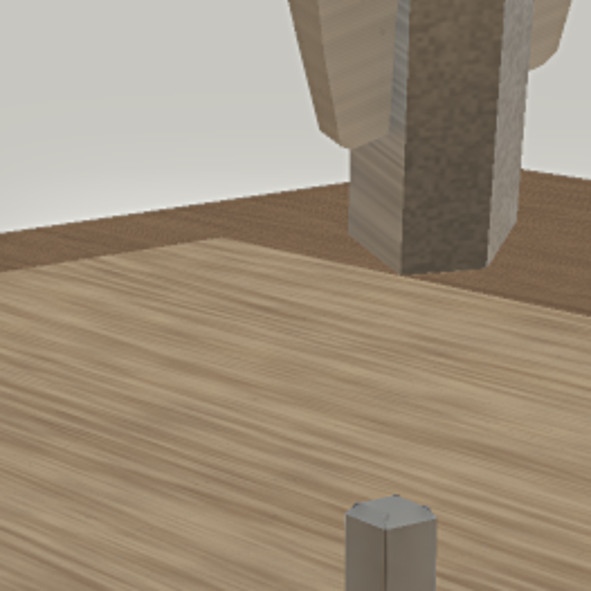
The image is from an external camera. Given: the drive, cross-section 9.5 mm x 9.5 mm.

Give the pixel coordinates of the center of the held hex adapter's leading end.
(432, 229)
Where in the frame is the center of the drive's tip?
(391, 504)
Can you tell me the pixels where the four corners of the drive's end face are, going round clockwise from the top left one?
(352, 502), (396, 492), (431, 506), (386, 516)
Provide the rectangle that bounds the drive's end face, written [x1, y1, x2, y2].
[352, 492, 431, 516]
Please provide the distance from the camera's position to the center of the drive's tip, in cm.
30.7 cm
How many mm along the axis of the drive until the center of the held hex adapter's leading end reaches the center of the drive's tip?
39.5 mm
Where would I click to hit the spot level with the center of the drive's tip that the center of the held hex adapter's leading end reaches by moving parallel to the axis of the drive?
(425, 520)
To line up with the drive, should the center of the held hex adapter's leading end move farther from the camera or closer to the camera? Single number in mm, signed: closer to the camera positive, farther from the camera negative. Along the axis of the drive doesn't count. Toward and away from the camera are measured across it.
-7.3
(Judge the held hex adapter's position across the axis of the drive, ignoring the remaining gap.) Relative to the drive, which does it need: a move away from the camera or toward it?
away
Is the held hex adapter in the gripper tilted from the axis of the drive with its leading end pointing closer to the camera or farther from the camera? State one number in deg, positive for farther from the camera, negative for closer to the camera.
26.0
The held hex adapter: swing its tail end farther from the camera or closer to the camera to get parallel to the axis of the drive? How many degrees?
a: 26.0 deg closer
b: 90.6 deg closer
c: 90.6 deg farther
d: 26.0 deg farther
d
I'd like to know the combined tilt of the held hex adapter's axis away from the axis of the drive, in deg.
26.0 deg
